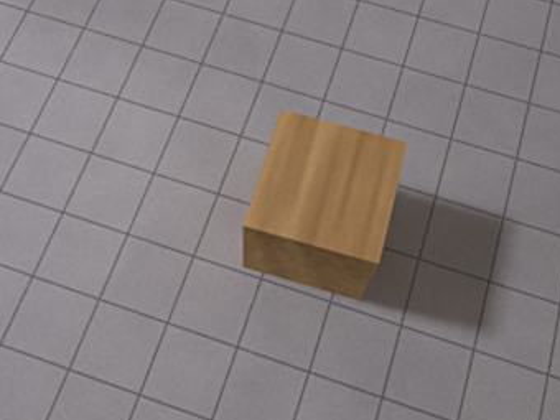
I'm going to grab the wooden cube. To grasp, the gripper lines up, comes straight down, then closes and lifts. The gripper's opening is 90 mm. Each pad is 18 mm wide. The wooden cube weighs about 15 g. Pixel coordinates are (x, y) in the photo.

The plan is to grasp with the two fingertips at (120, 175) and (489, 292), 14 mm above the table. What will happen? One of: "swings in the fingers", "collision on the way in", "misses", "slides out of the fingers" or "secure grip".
secure grip
